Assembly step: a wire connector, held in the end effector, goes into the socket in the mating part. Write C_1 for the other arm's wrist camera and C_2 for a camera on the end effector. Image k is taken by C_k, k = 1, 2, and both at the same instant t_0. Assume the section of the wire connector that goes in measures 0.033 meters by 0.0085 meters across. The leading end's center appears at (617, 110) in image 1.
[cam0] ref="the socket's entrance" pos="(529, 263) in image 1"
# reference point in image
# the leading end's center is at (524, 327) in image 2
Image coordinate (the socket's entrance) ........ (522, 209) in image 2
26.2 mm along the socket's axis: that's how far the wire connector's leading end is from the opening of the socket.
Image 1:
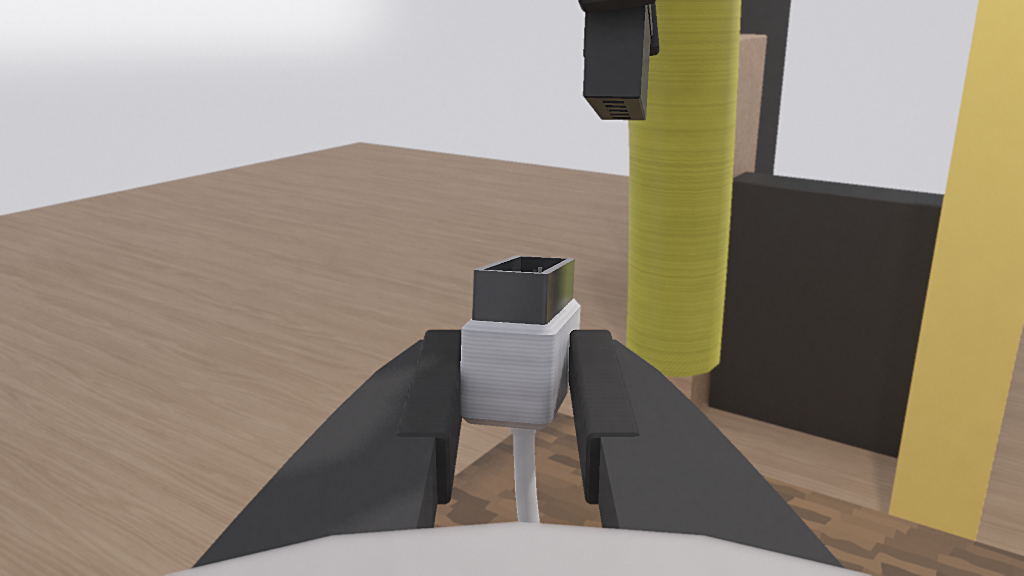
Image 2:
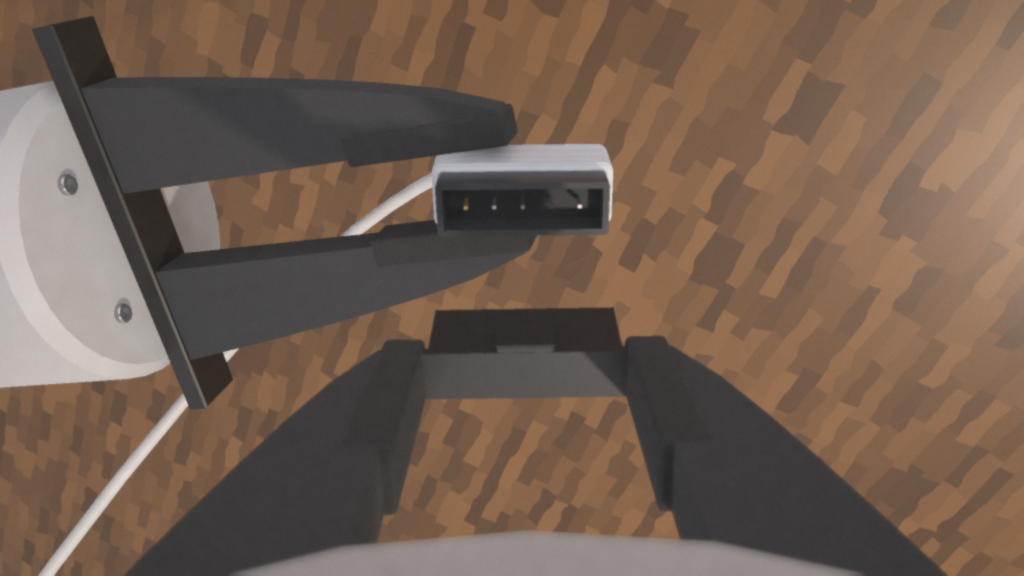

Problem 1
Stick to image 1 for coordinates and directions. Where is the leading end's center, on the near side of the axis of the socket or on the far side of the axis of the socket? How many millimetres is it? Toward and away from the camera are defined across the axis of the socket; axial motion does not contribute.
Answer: Near side, 1.5 mm
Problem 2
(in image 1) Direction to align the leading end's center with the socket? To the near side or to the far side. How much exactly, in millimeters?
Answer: Far side, 1.5 mm
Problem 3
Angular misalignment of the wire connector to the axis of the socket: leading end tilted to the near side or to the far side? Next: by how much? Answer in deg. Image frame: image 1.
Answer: 0.0°
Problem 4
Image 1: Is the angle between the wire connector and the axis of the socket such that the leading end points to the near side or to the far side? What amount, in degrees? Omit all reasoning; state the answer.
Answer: 0.0°
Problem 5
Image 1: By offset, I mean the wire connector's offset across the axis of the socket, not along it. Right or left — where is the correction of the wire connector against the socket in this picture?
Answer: Left
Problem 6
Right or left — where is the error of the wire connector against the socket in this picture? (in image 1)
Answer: Right
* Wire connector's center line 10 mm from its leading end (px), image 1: (620, 48)
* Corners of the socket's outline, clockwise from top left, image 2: (441, 190), (603, 188), (602, 229), (443, 230)
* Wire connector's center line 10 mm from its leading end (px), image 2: (525, 355)
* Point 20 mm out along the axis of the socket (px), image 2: (523, 247)
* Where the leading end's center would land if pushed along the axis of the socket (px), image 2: (523, 269)
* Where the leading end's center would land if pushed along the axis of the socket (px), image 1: (609, 267)
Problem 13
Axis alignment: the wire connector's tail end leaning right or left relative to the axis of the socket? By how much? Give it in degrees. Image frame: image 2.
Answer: 0.0°
